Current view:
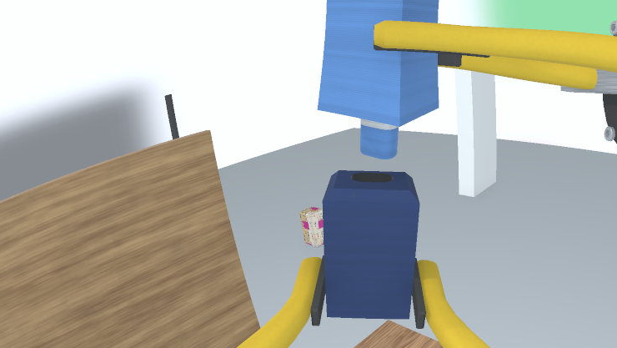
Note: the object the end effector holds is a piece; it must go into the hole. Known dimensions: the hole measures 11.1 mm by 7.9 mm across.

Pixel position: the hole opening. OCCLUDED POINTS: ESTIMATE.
(372, 177)

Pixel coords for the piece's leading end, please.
(378, 153)

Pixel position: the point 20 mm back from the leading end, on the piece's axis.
(381, 79)

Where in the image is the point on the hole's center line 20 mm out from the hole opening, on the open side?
(374, 101)

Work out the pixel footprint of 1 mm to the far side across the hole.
1.2

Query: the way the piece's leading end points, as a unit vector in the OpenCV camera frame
[-0.03, 0.86, 0.50]

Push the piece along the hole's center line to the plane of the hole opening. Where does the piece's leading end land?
(377, 174)

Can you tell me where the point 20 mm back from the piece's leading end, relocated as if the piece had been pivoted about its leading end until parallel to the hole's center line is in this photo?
(380, 78)

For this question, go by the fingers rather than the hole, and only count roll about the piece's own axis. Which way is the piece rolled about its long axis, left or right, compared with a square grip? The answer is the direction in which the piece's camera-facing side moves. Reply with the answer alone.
left

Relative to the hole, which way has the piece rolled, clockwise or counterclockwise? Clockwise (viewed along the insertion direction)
clockwise

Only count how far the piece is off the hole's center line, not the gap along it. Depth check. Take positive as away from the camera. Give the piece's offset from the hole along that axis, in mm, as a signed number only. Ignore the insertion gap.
+3.0

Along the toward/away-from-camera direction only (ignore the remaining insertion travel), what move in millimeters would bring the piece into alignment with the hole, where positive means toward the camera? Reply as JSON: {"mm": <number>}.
{"mm": 3.0}

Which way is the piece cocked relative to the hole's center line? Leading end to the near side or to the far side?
far side

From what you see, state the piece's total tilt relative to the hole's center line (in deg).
7 deg
